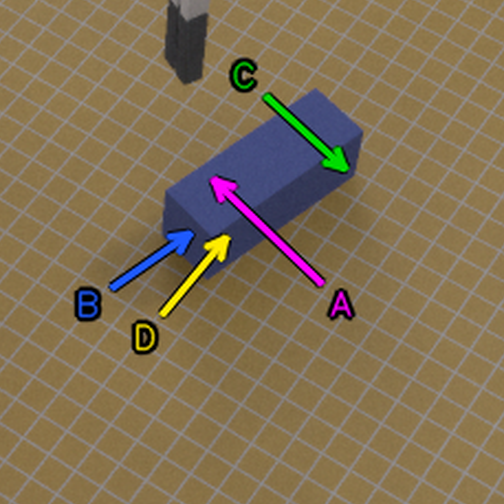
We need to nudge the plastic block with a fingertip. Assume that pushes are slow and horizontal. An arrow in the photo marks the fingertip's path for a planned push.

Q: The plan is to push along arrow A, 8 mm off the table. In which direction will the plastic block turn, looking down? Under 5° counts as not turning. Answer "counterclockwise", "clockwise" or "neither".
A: clockwise
